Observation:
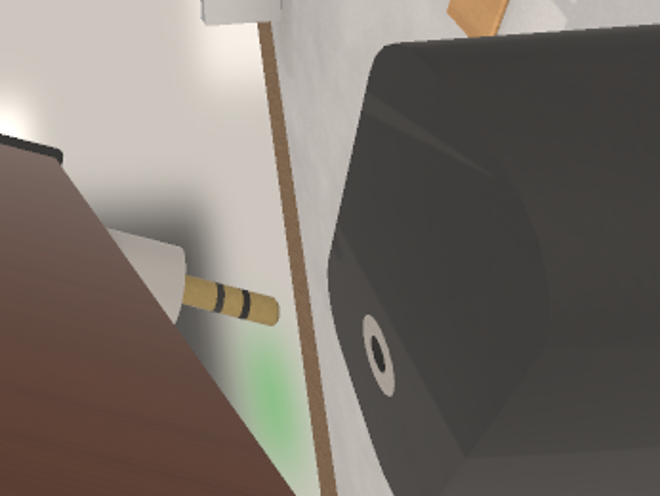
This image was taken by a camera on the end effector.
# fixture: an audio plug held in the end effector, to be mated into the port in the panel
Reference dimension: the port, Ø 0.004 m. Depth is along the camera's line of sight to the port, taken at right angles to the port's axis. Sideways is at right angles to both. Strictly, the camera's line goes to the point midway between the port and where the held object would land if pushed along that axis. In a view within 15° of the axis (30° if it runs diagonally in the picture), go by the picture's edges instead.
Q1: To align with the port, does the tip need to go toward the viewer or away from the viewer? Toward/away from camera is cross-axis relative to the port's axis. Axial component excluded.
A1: Toward

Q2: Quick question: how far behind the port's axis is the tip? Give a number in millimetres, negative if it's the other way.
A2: 1

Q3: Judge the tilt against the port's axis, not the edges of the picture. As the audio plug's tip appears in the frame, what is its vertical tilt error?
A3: Tip tilted down

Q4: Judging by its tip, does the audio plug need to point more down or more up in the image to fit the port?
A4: up

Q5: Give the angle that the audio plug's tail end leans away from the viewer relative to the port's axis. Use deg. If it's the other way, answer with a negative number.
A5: -14
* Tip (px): [275, 312]
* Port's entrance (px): [378, 354]
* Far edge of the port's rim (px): [372, 353]
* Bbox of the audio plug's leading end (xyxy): [272, 302, 279, 323]
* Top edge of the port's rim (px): [373, 335]
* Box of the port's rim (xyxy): [371, 335, 385, 373]
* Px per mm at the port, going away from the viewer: 2.7
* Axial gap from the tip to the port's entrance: 11 mm
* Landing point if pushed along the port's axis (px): [363, 309]
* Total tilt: 20°
